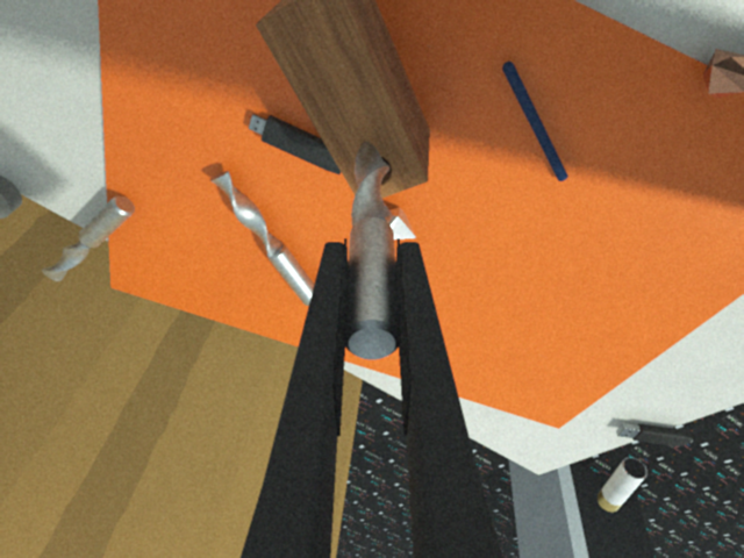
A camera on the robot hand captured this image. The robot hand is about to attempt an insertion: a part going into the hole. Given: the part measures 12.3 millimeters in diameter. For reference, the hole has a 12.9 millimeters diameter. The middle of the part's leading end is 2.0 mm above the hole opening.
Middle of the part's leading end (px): (372, 155)
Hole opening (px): (374, 171)
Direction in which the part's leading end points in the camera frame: [0.00, -0.64, 0.77]
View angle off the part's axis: 25°
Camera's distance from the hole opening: 17.9 cm
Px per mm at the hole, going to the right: 2.7
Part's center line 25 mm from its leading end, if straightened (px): (363, 192)
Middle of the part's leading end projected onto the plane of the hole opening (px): (372, 152)
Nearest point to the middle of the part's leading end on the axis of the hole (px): (374, 173)
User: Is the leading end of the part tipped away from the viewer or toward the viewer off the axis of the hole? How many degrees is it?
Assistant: 4° away
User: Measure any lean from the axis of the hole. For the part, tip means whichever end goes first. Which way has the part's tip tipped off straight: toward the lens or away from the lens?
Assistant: Away from the lens, by 4°.
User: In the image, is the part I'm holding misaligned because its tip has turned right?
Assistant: No
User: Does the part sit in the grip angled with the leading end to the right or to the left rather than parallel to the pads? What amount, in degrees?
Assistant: 0°
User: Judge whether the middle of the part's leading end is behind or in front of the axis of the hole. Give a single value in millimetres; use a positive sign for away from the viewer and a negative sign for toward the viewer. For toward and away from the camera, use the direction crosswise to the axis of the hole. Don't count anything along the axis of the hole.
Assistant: -7.2
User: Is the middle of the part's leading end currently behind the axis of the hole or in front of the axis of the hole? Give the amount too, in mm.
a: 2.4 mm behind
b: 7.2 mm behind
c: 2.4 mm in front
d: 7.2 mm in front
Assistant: d
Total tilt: 7°
